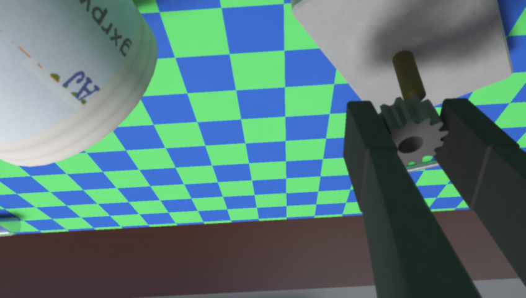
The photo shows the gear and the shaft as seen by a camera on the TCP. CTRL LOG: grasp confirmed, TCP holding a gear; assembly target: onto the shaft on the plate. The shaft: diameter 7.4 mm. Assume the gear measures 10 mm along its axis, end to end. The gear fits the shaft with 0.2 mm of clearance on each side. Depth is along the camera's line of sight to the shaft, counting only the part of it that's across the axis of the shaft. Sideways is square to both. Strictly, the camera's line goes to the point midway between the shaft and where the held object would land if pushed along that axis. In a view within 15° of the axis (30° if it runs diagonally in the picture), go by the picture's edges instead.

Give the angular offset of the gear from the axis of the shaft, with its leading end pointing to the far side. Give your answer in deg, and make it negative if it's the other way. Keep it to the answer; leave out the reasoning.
7
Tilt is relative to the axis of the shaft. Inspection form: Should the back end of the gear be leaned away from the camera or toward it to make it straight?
The back end should be leaned 7° away from the camera.
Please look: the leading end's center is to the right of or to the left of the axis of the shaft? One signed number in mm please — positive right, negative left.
-6.6
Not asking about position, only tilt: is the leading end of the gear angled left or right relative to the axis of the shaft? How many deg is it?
left, 7°
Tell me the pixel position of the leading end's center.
(399, 121)
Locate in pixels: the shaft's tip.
(415, 98)
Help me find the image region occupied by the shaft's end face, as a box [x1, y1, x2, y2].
[405, 92, 424, 104]
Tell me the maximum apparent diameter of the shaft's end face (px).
19 px
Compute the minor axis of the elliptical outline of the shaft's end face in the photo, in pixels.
10 px
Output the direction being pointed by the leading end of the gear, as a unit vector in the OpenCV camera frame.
[-0.09, -0.75, 0.66]
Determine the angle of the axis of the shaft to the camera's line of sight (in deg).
55°
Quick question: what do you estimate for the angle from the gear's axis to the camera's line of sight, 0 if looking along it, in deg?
50°
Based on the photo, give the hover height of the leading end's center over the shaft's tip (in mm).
9.3 mm
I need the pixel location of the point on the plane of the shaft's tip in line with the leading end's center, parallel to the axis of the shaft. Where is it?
(393, 99)
